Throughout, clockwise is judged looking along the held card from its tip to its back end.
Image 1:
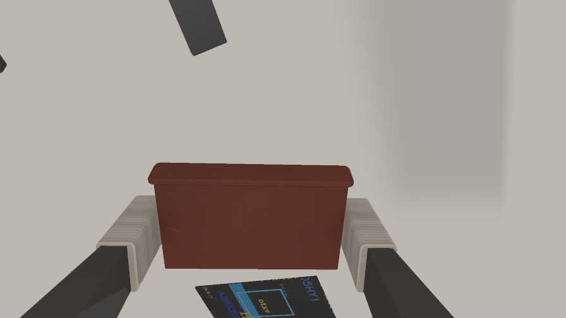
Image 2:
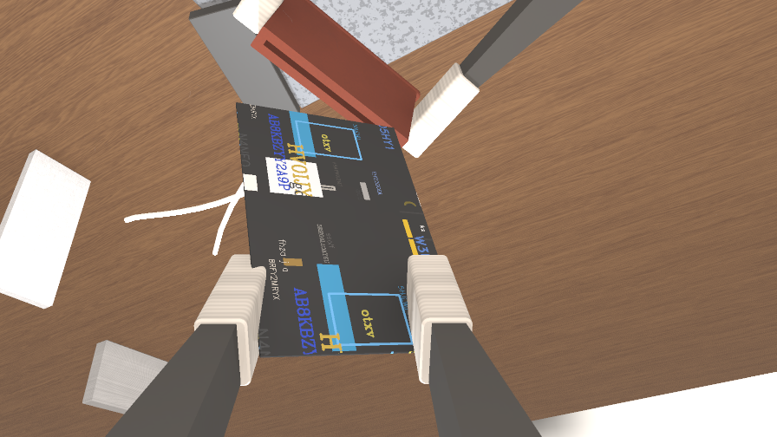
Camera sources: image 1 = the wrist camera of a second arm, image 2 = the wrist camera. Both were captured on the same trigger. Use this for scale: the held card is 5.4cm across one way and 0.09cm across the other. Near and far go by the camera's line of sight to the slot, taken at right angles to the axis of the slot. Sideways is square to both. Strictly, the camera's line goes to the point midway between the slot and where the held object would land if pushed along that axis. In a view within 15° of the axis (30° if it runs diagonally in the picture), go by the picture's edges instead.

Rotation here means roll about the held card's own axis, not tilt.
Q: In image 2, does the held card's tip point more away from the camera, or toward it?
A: away
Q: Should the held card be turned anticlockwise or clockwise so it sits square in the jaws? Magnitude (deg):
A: 20 degrees clockwise
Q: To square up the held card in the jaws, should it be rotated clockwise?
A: yes
